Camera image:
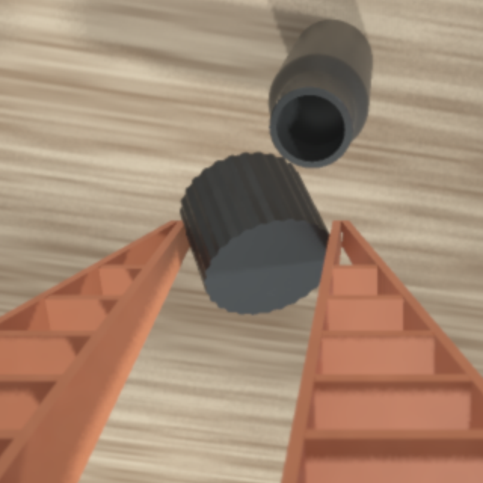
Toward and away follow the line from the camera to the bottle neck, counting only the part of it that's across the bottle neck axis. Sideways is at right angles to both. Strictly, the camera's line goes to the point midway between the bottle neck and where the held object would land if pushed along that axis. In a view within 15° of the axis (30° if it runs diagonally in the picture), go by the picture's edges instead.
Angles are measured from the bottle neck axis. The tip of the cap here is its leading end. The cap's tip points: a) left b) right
a
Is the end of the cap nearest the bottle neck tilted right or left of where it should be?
left
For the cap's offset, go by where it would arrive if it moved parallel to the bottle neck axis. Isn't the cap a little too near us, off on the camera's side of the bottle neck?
No
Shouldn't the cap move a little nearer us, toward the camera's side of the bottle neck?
Yes
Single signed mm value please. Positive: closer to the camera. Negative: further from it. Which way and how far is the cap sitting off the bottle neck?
-7.1
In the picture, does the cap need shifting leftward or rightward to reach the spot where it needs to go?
It needs shifting rightward.
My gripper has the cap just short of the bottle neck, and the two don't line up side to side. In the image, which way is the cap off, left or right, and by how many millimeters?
Left, 7.6 mm
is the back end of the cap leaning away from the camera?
yes
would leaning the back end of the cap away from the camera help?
no
